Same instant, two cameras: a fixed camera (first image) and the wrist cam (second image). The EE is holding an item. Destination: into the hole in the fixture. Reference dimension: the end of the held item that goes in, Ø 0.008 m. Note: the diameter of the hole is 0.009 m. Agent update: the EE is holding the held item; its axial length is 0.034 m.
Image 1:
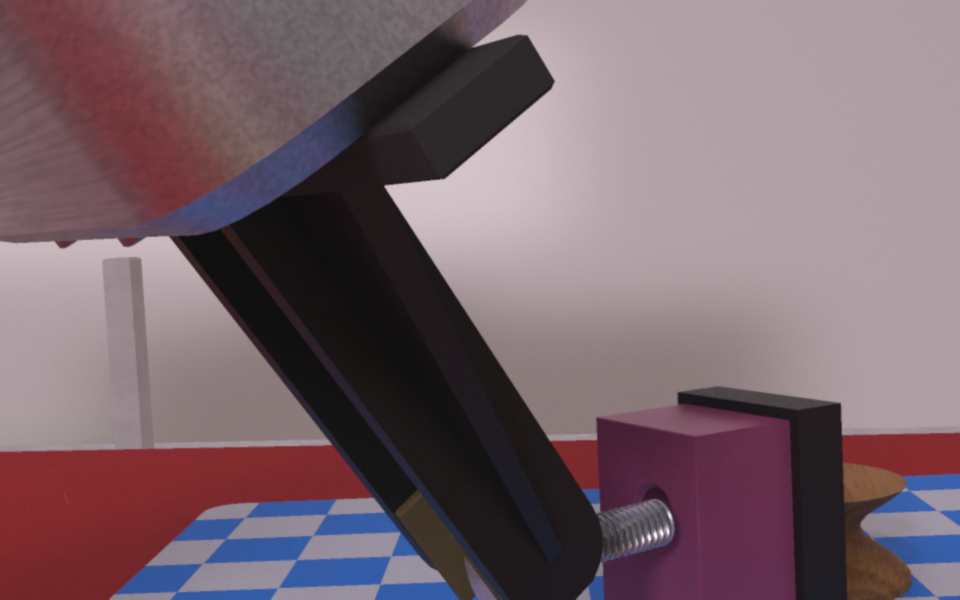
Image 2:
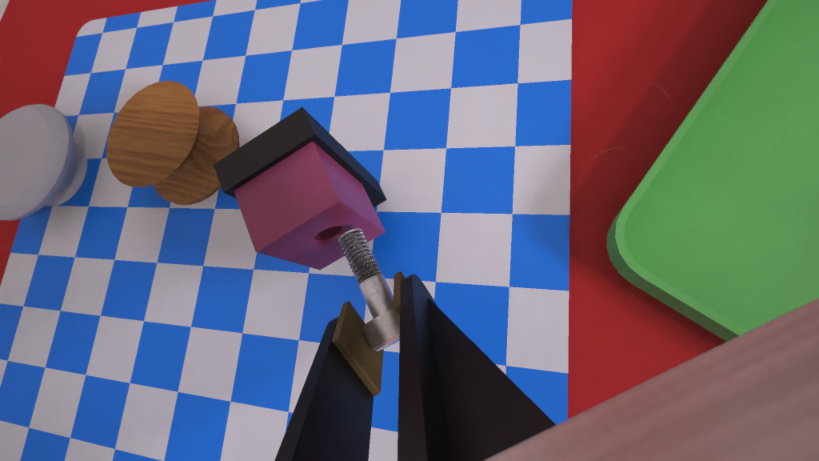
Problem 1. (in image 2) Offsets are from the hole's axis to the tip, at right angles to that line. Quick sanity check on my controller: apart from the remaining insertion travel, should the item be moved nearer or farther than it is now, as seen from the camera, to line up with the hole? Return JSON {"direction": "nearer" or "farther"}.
{"direction": "farther"}
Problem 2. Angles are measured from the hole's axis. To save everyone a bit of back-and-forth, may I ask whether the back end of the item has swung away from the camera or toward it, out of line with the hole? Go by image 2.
Away
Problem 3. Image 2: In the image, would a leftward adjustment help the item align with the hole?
Yes
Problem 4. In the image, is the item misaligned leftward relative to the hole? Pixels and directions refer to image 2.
No
